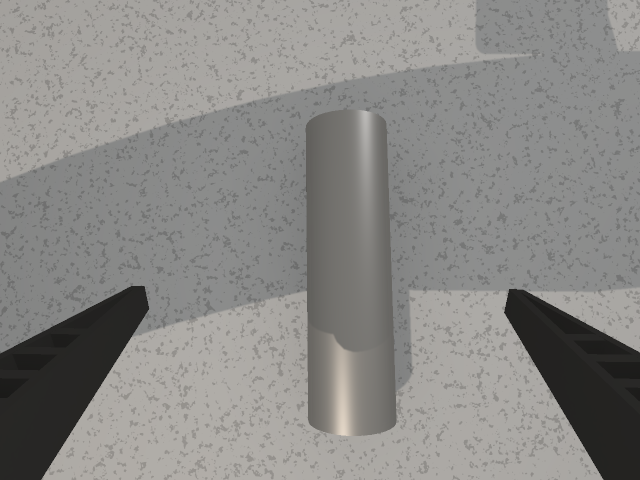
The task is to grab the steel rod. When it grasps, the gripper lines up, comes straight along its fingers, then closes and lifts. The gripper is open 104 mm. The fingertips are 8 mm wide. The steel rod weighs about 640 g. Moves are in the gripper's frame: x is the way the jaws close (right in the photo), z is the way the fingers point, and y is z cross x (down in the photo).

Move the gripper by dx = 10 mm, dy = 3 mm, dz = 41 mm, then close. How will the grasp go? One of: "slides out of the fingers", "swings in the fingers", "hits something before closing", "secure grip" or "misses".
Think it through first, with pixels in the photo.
Open fingertips: (217, 249) and (486, 251)
Their height above the table: 11 mm
Way in: clear.
The fingers overlap it by 26 mm from their tips.
Width at the pads: 30 mm
Once gripped, the pads press on it head-on.
Weight: about 640 g
Center of mass: (348, 267)
The pads can hold that.
Answer: secure grip

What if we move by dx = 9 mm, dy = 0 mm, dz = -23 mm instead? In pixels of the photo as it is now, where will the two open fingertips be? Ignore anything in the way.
(142, 348) and (585, 354)
